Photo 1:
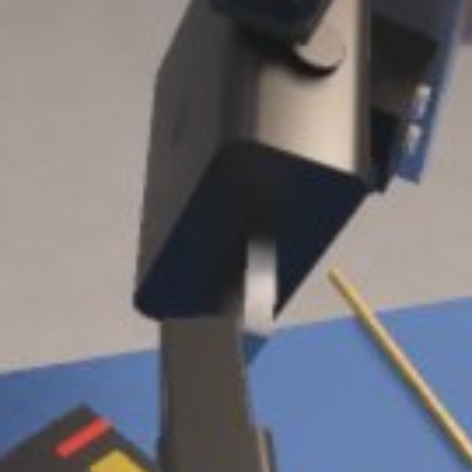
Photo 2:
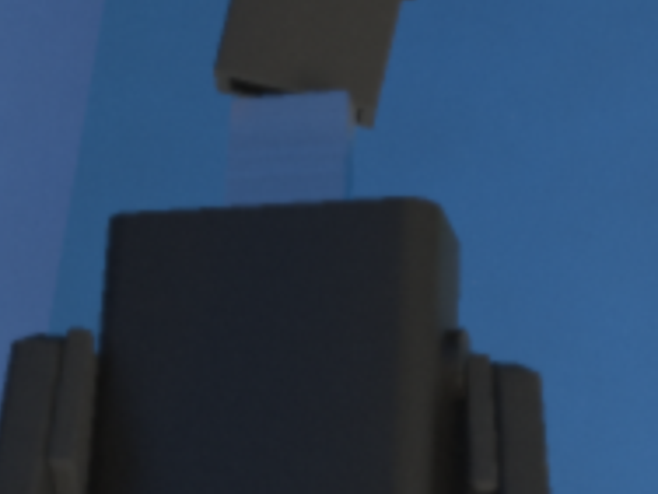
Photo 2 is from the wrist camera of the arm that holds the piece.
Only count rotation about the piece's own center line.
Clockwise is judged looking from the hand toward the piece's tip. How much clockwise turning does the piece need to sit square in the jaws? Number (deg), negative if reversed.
19
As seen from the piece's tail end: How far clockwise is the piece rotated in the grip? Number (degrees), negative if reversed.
-19
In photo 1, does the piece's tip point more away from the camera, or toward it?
Toward
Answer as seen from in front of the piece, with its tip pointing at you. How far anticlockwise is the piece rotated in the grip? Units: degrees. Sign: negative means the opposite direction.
-19
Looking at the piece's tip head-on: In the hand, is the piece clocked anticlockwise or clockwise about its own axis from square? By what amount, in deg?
Clockwise, 19 degrees
